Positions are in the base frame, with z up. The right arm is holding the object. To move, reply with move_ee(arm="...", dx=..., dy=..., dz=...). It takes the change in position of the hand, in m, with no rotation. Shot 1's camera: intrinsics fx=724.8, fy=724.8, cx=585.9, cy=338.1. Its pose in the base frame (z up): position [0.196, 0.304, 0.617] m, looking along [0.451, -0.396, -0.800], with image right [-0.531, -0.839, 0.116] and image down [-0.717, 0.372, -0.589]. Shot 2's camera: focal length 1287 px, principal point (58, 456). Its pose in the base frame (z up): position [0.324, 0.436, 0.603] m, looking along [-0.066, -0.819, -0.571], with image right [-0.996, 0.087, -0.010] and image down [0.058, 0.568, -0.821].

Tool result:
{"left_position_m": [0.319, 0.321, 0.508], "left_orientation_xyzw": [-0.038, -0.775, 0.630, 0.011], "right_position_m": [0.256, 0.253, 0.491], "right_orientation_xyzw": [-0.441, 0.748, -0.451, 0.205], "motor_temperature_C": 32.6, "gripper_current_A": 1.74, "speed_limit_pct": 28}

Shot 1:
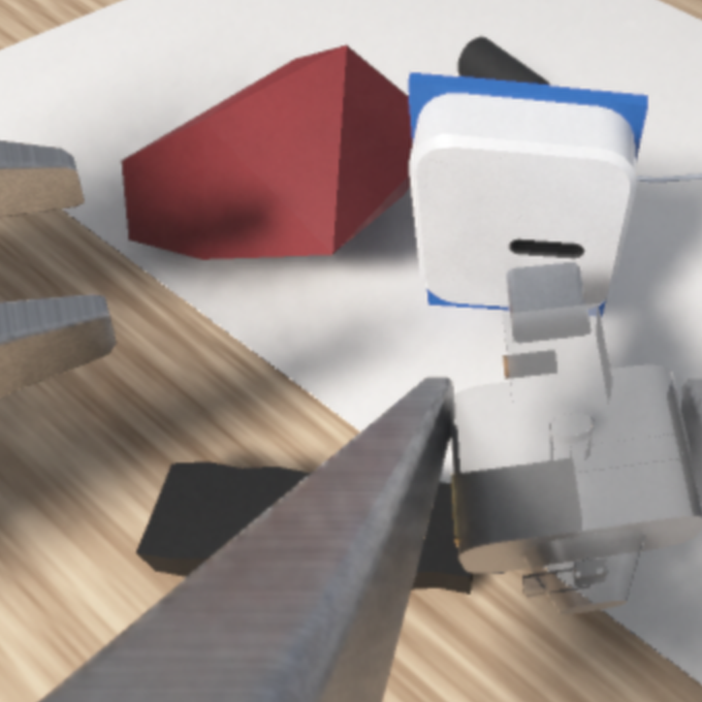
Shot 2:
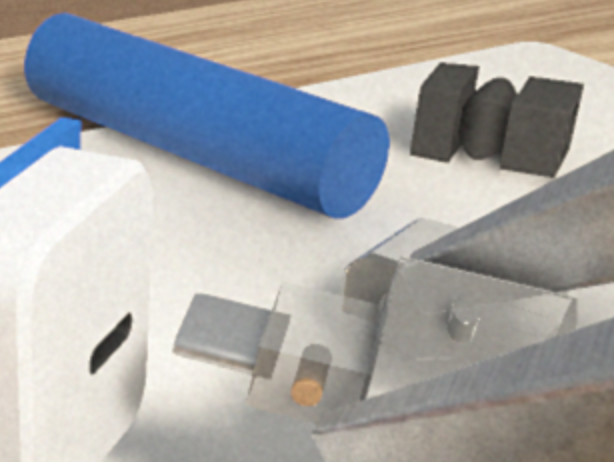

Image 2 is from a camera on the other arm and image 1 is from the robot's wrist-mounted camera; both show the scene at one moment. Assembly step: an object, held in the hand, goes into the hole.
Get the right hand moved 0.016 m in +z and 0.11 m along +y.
move_ee(arm="right", dx=0.000, dy=0.110, dz=0.016)
